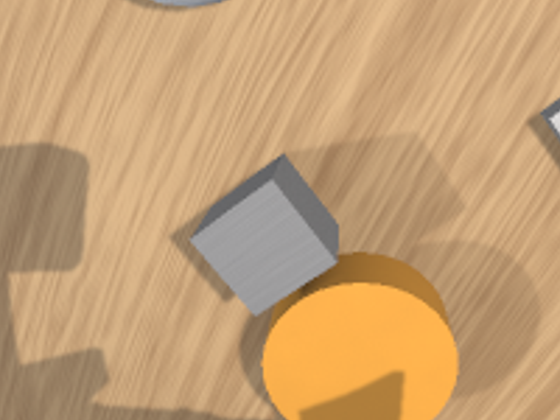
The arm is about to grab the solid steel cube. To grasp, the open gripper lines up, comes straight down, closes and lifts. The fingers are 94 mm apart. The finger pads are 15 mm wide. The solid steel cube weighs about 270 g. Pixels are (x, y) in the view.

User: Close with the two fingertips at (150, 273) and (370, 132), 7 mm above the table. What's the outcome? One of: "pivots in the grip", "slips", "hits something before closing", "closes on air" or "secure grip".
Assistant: secure grip
